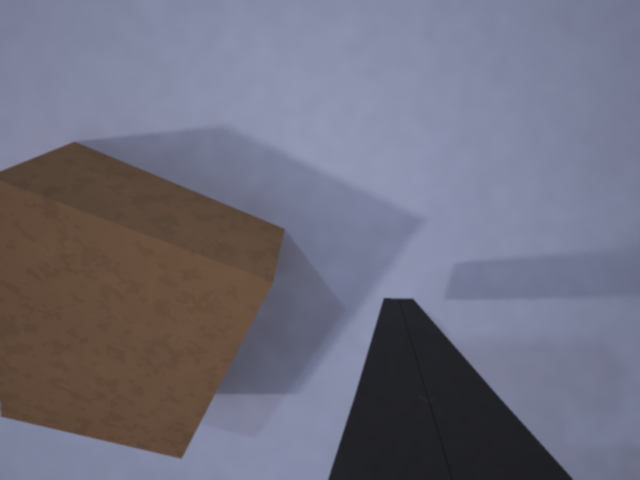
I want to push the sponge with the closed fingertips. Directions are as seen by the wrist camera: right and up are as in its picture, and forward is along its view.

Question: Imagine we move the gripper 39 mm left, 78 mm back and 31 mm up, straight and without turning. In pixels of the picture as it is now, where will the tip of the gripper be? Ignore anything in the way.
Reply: [128, 152]

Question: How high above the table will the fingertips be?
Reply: 66 mm

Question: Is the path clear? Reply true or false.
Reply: true
